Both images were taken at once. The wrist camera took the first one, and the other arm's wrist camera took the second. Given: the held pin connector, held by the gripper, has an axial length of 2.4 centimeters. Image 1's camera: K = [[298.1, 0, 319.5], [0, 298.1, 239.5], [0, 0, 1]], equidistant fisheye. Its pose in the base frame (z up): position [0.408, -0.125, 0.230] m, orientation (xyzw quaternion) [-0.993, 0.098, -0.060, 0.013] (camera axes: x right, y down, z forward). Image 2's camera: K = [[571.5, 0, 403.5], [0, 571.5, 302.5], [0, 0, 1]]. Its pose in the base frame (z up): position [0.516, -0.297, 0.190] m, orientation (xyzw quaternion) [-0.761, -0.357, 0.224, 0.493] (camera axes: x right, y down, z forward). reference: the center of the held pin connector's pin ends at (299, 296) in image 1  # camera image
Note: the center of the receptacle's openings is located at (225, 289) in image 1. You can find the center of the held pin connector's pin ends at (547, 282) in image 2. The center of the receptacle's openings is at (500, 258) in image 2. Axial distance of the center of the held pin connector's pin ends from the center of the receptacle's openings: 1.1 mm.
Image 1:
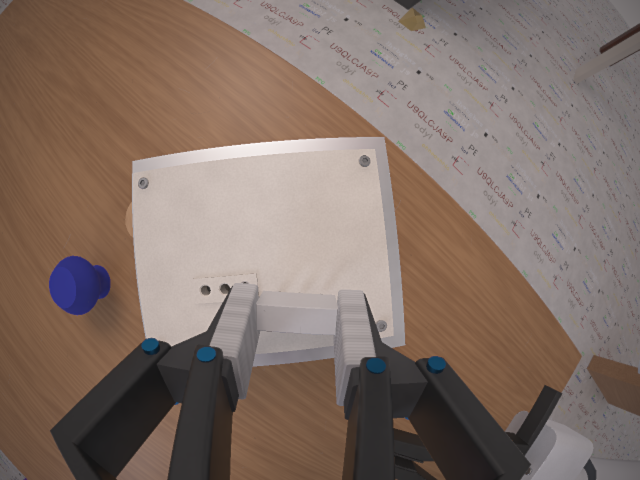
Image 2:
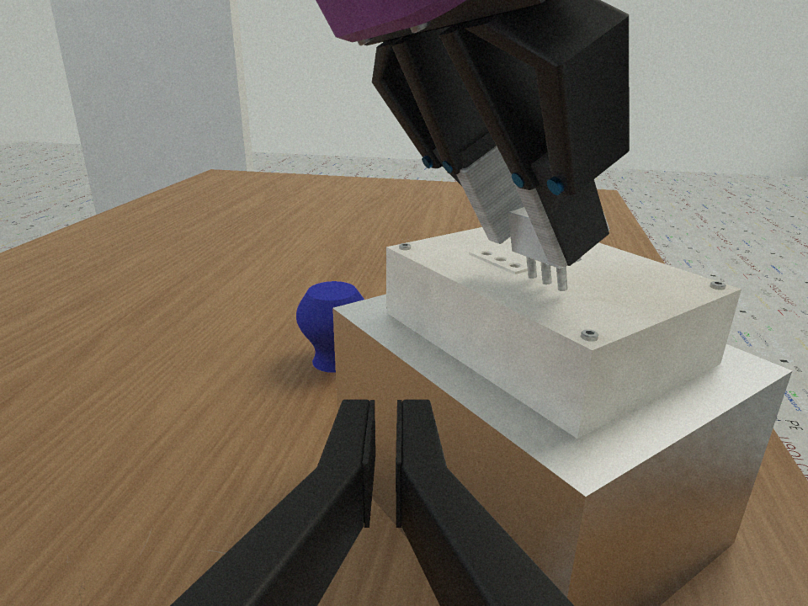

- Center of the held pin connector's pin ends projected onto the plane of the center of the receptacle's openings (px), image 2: (546, 285)
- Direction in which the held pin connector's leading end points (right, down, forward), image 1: [-0.02, -0.12, 0.99]
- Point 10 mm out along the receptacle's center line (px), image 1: (219, 292)
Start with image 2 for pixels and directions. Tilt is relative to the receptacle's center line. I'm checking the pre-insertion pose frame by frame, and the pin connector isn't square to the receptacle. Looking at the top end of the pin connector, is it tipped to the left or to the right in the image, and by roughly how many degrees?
To the left, about 10.4°
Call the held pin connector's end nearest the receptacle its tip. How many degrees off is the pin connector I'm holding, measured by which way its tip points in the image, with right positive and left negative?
10.4°
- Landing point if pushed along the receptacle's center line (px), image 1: (299, 296)
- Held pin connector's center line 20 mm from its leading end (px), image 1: (296, 315)
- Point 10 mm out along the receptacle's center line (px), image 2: (502, 234)
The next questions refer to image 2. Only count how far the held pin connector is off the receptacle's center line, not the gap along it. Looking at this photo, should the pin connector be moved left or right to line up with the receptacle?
It should be moved left.
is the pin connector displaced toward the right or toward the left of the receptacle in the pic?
toward the right
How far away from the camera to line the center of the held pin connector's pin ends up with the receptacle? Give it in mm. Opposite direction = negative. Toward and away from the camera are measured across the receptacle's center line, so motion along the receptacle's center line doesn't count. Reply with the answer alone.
23.4
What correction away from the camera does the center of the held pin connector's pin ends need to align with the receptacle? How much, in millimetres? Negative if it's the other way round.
23.4
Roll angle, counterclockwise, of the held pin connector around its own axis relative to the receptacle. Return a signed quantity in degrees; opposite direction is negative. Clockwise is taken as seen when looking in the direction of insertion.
-8.5
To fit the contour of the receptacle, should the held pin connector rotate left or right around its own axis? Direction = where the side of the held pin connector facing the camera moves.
Right
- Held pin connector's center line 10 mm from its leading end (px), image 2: (545, 255)
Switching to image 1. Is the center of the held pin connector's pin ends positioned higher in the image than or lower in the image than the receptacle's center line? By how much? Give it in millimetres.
Lower, 2.5 mm
